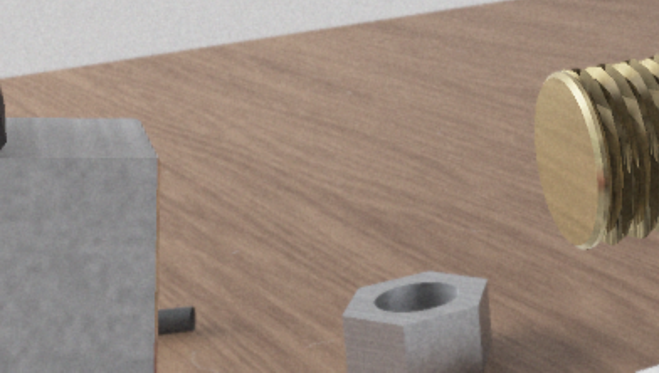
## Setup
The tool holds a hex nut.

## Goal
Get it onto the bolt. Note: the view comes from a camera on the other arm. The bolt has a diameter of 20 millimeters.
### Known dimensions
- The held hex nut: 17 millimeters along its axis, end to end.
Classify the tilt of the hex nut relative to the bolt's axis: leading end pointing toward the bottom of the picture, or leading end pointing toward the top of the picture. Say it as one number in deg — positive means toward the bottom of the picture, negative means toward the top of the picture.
10
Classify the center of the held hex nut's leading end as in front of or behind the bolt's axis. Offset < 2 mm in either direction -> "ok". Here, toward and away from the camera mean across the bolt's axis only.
ok
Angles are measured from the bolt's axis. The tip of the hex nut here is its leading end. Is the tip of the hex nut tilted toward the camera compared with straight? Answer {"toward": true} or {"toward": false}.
{"toward": false}
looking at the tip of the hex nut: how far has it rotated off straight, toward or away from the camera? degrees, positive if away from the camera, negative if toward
+3°
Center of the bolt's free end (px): [564, 161]
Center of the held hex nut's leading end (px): [136, 310]
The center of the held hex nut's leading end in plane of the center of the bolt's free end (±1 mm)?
No
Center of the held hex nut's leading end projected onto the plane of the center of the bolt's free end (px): [579, 219]
